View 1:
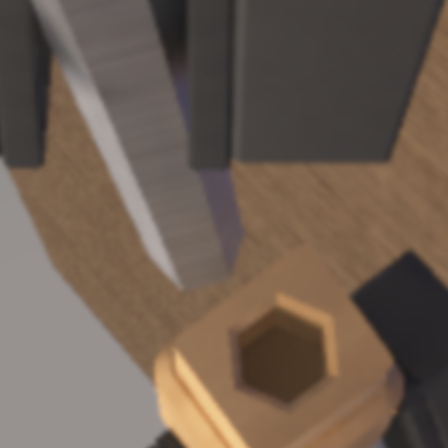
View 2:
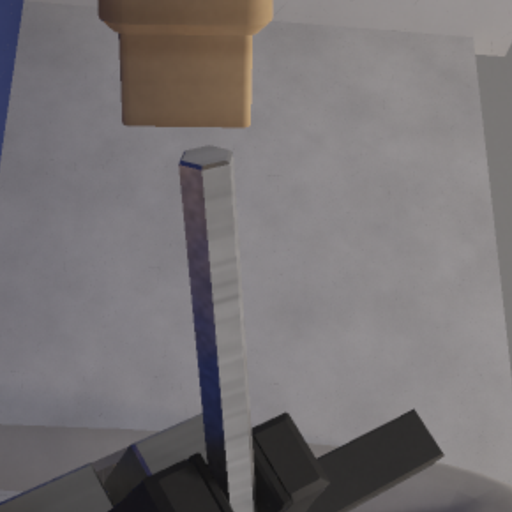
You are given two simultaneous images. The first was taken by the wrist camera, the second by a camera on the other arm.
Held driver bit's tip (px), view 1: (197, 246)
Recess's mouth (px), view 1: (283, 352)
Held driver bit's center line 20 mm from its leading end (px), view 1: (169, 164)
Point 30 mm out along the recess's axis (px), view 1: (304, 231)
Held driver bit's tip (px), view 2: (205, 155)
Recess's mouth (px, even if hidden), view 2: (188, 106)
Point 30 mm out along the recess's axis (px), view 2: (190, 388)
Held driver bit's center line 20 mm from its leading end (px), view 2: (220, 330)
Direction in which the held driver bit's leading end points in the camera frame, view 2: [-0.06, -0.85, -0.52]
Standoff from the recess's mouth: 7.5 mm
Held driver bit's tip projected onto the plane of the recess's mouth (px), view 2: (205, 79)
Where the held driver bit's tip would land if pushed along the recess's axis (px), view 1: (198, 275)
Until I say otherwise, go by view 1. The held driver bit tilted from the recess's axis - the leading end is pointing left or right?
Right
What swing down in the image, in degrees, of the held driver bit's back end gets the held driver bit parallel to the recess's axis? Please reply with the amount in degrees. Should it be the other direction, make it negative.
-3
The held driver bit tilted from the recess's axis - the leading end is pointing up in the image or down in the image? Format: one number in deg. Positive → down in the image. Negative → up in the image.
-3
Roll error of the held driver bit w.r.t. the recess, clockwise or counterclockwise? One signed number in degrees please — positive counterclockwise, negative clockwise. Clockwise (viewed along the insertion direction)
-23
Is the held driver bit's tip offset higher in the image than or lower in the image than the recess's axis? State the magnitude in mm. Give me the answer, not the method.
4.8 mm higher
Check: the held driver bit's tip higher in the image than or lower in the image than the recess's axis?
Higher
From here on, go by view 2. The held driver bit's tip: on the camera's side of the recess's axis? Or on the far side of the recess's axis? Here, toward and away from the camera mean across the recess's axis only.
Far side
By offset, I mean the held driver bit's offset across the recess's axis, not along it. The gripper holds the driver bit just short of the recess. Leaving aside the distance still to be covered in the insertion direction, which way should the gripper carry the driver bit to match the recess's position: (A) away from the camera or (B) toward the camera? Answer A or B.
B
